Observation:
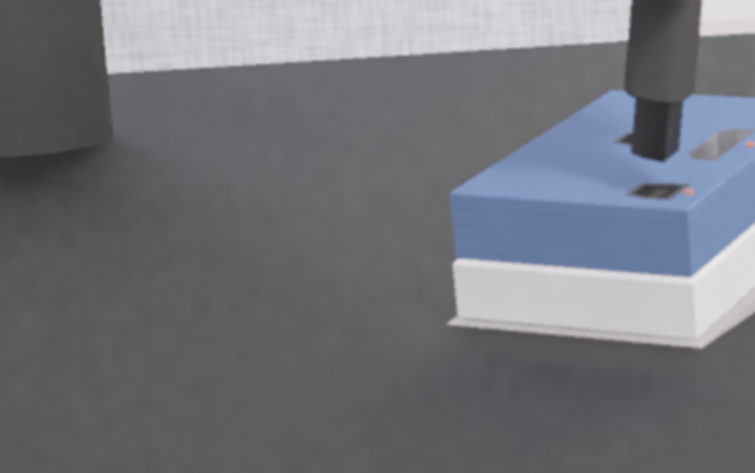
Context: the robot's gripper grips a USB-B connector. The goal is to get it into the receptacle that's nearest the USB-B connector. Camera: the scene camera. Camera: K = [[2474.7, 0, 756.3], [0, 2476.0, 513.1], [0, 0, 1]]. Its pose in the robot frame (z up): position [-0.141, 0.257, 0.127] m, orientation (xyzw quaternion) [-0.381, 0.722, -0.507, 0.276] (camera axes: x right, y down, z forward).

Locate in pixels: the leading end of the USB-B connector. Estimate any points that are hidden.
x=653, y=153

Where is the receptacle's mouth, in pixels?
x=656, y=190

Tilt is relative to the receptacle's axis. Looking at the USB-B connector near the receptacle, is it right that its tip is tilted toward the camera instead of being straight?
No

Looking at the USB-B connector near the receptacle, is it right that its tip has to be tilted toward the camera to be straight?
Yes

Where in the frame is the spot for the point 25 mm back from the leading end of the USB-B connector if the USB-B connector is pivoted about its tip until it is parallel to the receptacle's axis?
x=645, y=23

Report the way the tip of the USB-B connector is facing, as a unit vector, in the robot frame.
[0.18, 0.02, -0.98]

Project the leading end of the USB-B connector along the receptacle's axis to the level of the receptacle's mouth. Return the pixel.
x=656, y=192

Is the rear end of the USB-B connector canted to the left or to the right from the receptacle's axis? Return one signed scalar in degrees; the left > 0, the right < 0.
-8

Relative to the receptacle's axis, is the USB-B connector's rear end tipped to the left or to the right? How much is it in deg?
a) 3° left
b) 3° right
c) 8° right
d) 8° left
c

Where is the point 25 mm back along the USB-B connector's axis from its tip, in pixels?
x=664, y=25

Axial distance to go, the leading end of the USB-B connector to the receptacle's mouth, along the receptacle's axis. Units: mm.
8 mm

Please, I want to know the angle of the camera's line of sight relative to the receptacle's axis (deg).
73°

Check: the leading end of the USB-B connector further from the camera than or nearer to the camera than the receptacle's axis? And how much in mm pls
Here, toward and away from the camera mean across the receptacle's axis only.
Nearer, 1 mm

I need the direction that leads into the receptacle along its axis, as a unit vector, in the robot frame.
[0.05, -0.08, -1.00]

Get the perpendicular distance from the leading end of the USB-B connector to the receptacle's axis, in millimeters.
1 mm
